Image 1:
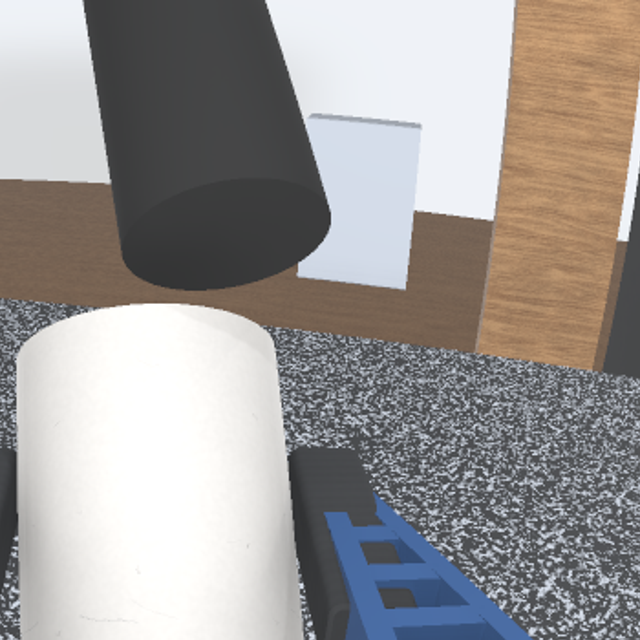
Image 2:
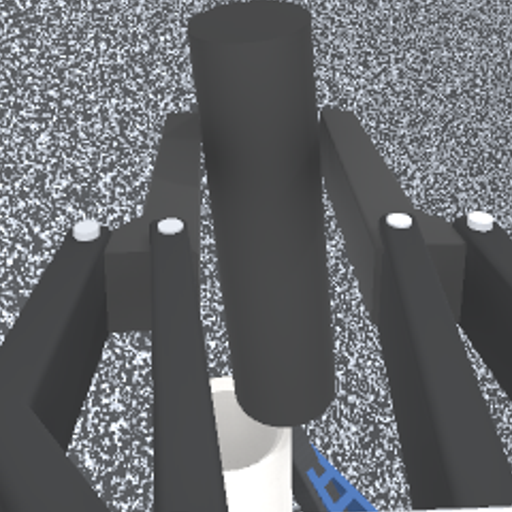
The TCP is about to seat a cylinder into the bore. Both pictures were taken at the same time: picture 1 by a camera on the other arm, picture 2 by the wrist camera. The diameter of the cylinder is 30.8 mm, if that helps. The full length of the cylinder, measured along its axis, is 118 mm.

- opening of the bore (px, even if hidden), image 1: [146, 361]
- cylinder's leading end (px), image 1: [227, 239]
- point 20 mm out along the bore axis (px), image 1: [139, 247]
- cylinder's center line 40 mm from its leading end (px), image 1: [182, 41]
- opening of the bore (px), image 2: [227, 422]
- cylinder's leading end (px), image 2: [285, 384]
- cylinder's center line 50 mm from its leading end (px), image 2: [271, 247]
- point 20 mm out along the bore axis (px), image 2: [224, 369]
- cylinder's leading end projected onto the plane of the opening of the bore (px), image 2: [285, 419]
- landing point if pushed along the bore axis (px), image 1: [236, 320]
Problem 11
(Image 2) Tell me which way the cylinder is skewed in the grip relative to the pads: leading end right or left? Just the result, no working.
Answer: right
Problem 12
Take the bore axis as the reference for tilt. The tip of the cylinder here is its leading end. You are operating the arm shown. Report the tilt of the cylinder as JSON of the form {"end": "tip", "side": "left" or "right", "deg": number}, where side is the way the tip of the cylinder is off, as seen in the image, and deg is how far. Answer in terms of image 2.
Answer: {"end": "tip", "side": "right", "deg": 4}
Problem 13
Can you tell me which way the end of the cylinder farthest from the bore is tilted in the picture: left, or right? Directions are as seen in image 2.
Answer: Left
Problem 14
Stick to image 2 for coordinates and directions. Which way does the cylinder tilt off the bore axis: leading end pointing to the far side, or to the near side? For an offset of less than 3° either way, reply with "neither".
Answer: far side
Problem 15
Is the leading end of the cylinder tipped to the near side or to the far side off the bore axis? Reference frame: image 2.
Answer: far side
